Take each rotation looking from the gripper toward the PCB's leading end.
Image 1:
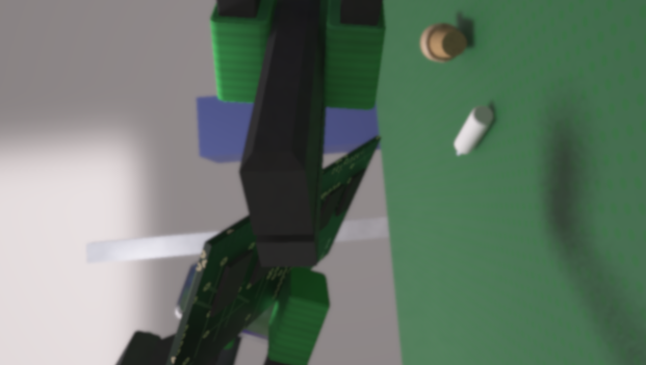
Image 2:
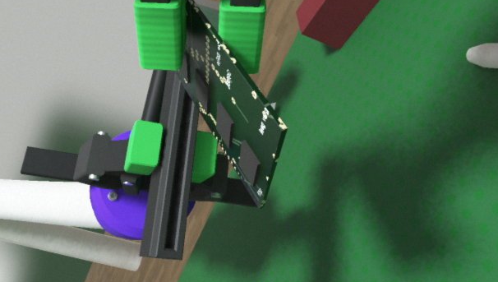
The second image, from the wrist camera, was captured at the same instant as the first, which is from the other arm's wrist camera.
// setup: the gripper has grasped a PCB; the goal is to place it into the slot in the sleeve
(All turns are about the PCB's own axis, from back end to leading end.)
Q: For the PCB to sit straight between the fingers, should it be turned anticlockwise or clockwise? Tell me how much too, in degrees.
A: clockwise, 31°

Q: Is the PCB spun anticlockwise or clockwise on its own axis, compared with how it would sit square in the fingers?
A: anticlockwise
